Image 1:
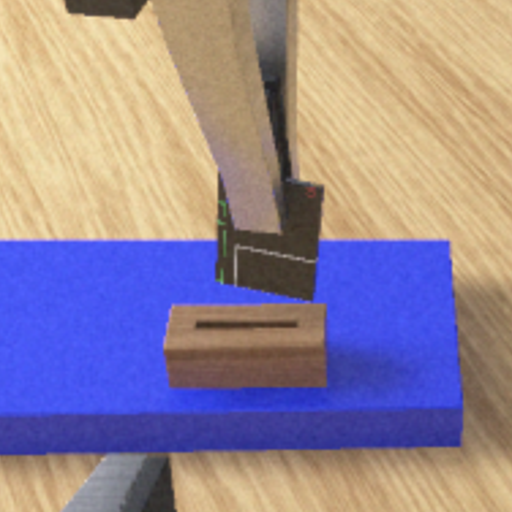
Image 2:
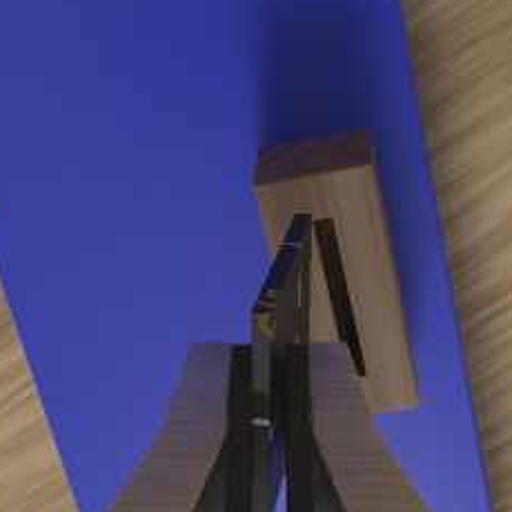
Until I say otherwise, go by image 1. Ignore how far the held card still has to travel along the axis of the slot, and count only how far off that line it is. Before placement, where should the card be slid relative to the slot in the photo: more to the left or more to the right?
It should be slid more to the left.

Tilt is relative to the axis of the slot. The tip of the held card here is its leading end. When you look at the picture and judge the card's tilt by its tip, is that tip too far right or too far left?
The tip is too far left.

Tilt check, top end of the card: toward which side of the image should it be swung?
Left

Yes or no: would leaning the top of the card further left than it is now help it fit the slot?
yes

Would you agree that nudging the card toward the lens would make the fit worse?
No

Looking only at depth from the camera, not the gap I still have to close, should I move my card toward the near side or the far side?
Toward the near side.

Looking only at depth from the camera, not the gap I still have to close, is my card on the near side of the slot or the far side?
It's on the far side.

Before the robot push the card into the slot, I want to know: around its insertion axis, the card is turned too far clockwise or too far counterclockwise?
Too far clockwise

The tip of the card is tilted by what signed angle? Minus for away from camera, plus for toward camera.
+4°
